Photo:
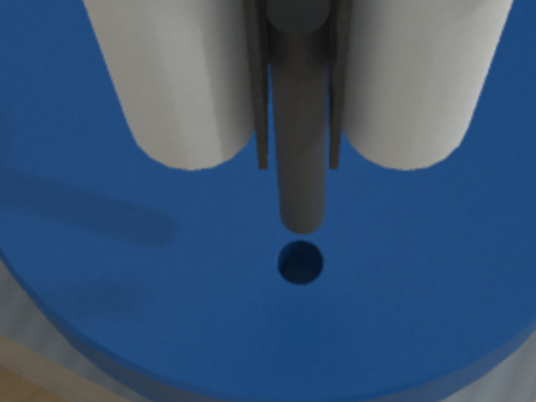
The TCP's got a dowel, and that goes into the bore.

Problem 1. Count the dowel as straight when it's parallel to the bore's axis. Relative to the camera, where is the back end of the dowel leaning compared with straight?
Away from the camera
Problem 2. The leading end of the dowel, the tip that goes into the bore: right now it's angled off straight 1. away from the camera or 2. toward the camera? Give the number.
2
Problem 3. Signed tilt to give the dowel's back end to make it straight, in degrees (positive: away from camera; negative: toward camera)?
-2°
